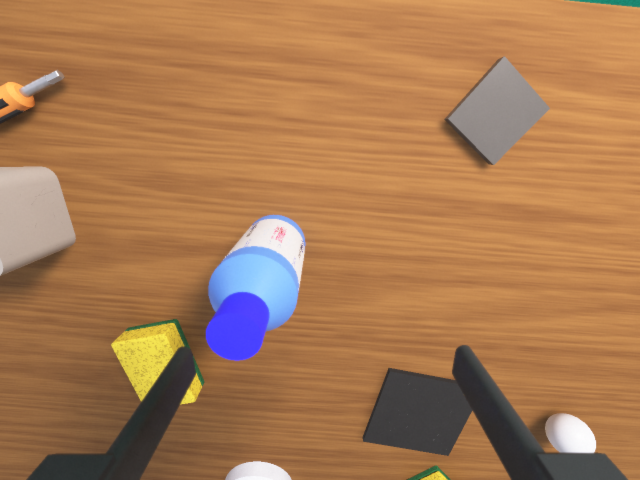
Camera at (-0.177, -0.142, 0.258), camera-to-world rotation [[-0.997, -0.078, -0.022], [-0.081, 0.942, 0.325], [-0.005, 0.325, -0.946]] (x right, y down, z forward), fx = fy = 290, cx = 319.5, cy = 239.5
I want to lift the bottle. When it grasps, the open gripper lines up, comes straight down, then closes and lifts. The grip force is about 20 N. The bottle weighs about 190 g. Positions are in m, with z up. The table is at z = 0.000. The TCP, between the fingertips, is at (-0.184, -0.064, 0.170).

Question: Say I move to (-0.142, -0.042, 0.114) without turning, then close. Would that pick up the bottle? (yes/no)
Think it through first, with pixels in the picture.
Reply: Open fingertips: (163, 317) and (329, 316)
Their height above the table: 0.114 m
Way in: clear.
The fingers overlap it by 0.024 m from their tips.
Width at the pads: 0.028 m
Once gripped, the pads press on it about 20° from head-on.
Weight: about 190 g
Center of mass: (264, 269), 0.004 m horizontally from the middle of where it's gripped
The pads can hold that.
Answer: yes

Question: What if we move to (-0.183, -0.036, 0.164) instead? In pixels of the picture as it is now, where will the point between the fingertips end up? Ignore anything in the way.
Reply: (313, 403)

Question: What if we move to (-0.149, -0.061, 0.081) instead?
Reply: (269, 264)

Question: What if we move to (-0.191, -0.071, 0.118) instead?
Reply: (335, 281)

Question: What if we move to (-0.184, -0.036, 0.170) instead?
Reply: (317, 416)

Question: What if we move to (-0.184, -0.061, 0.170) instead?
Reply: (322, 368)

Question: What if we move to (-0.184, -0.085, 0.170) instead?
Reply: (328, 313)

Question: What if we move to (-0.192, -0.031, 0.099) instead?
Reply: (330, 324)

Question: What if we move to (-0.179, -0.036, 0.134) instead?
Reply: (308, 353)
